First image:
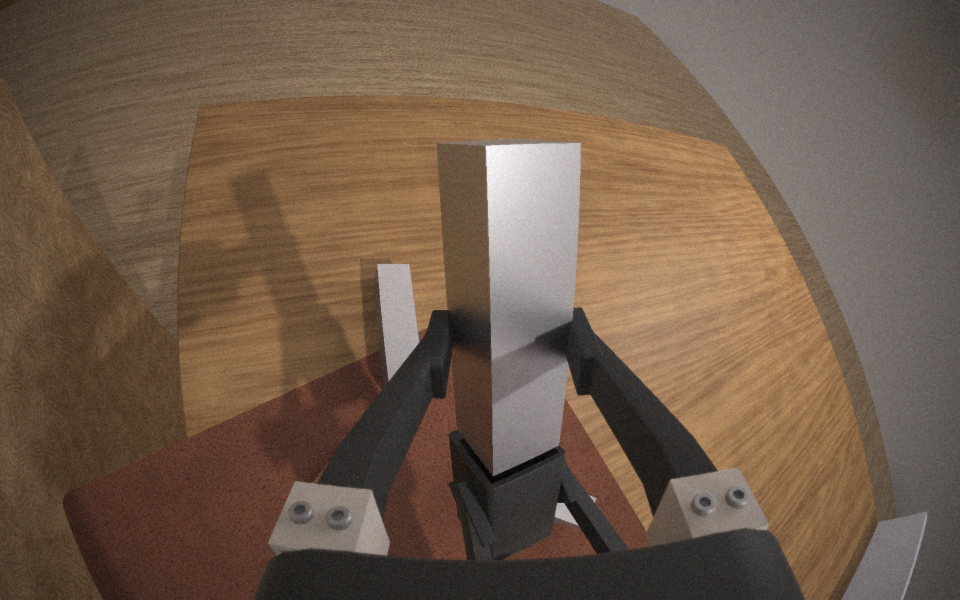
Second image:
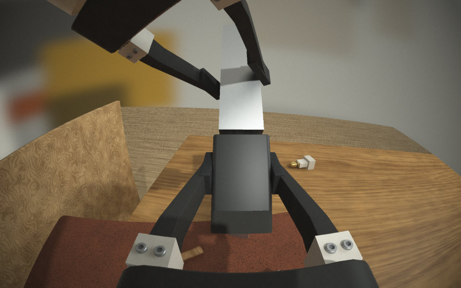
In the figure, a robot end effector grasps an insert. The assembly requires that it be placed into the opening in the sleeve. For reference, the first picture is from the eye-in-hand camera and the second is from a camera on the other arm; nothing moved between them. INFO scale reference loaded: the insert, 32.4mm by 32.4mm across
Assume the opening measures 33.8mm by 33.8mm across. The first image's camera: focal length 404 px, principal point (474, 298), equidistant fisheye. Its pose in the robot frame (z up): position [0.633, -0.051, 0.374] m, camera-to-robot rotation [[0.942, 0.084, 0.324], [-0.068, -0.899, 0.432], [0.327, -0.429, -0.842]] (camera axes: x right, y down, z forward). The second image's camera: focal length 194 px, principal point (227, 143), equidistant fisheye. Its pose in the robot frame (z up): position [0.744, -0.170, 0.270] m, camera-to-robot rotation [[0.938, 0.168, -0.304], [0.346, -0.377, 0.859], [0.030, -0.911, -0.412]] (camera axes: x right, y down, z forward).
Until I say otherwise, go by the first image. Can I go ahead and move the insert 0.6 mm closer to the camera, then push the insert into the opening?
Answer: No. That move goes the wrong way. Shift the insert 0.6 mm farther from the camera. Then push it straight in.
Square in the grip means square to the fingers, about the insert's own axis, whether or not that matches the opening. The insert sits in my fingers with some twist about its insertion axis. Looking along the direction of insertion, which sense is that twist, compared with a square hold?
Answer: Counterclockwise
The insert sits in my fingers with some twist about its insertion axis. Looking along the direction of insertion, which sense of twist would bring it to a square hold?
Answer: Clockwise
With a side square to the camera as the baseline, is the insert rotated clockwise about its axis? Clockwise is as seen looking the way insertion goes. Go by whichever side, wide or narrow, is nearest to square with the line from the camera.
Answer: no
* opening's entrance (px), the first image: (505, 443)
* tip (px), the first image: (506, 437)
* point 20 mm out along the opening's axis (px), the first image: (506, 410)
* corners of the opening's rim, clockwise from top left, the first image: (455, 434), (517, 410), (559, 452), (491, 484)
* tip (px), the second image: (240, 137)
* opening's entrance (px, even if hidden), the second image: (240, 143)
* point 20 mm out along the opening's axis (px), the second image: (240, 120)
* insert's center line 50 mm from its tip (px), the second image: (239, 85)
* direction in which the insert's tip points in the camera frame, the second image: [-0.01, 0.95, -0.32]
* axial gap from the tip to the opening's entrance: 4.7 mm
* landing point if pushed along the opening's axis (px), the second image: (240, 142)
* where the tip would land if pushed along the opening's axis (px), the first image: (506, 444)
